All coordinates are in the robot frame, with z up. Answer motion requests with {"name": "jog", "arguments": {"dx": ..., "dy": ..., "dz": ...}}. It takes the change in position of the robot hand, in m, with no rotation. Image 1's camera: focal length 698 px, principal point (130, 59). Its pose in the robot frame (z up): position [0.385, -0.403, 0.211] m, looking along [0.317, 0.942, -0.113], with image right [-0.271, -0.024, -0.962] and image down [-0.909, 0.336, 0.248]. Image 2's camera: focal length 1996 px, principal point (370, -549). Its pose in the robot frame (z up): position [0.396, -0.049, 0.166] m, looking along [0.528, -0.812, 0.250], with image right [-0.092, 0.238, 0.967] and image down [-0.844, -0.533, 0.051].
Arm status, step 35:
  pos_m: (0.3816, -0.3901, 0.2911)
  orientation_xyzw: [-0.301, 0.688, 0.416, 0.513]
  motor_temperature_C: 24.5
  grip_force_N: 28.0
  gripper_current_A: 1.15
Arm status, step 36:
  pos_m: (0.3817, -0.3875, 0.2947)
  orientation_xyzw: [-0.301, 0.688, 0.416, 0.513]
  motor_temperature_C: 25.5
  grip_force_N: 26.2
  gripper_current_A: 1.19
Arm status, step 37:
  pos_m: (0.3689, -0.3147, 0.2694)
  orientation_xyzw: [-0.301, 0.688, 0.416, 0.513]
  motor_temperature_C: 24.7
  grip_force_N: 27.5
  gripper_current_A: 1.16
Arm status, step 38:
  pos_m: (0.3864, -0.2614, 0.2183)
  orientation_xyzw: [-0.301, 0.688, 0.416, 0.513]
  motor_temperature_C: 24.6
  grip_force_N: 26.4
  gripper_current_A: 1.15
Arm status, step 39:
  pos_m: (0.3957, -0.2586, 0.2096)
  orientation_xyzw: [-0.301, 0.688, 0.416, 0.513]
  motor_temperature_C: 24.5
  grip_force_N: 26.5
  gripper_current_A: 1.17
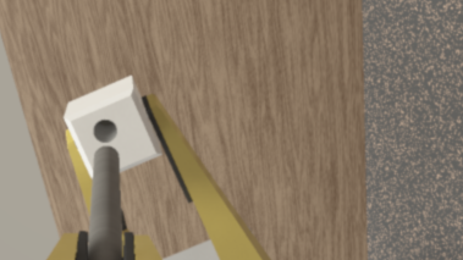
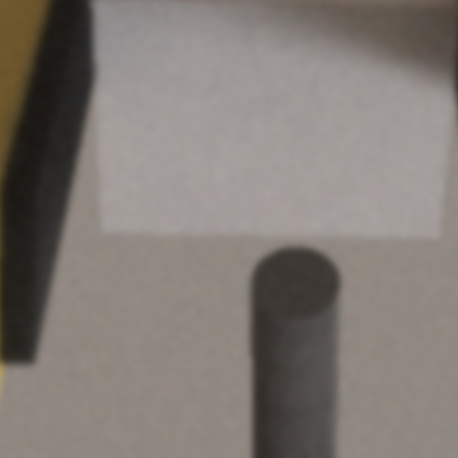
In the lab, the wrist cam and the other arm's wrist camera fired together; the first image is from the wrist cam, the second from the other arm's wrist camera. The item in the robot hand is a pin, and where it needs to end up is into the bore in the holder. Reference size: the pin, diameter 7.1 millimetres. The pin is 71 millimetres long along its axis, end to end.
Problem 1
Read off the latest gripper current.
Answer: 1.17 A

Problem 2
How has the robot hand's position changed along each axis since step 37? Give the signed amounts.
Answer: (0.0268, 0.0561, -0.0598)
